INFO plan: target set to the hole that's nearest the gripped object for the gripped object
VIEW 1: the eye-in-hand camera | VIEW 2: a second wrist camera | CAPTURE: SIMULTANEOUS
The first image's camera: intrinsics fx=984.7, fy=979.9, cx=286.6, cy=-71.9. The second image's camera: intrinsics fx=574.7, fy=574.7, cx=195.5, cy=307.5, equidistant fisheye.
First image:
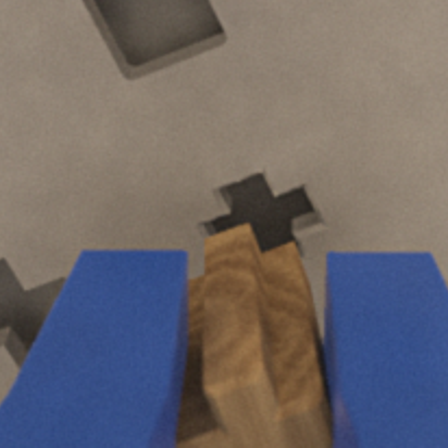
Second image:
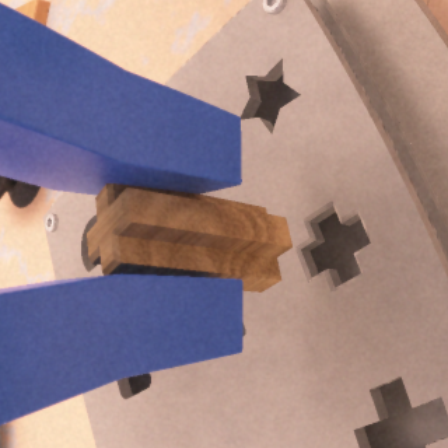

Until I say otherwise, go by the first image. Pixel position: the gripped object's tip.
(246, 279)
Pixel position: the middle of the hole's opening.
(262, 226)
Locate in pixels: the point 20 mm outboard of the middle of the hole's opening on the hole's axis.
(261, 343)
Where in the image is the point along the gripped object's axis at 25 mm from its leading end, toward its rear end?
(258, 425)
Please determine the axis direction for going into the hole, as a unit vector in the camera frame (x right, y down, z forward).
[-0.02, -0.32, 0.95]
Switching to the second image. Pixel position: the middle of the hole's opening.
(332, 246)
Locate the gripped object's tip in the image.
(267, 250)
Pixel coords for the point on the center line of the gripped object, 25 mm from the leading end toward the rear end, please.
(124, 229)
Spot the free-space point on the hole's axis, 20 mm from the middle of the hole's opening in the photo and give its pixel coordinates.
(260, 234)
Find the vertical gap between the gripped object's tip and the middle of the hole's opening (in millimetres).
14.1 mm
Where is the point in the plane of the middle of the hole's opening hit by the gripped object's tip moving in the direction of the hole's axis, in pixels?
(316, 256)
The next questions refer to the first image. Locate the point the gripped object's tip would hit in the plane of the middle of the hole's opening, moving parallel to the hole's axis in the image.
(248, 202)
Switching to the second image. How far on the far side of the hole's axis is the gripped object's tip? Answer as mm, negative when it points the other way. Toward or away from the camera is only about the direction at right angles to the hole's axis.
3.1
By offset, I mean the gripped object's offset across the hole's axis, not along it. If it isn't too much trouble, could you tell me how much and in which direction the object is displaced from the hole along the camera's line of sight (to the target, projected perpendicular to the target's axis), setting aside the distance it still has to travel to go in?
3.1 mm away from the camera
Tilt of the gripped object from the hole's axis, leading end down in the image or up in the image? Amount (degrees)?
Down, 1 degree
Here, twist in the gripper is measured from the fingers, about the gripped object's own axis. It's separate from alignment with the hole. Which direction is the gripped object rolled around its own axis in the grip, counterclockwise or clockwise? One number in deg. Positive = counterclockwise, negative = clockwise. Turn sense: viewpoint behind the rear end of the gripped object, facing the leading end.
20
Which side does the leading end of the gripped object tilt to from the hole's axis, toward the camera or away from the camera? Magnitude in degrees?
Toward, 12 degrees
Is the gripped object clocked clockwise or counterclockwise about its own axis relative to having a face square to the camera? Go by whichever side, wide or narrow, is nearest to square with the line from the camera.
Counterclockwise
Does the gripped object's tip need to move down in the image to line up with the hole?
No
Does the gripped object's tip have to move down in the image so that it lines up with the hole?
No
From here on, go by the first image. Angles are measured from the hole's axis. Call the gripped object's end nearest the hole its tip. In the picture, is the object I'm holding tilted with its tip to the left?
Yes
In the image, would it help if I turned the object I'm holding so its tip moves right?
Yes
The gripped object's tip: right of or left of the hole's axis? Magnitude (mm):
Left, 1.7 mm
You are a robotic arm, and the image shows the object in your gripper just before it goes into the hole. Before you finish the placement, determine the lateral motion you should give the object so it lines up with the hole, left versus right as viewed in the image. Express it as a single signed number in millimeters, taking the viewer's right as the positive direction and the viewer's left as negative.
+1.7 mm
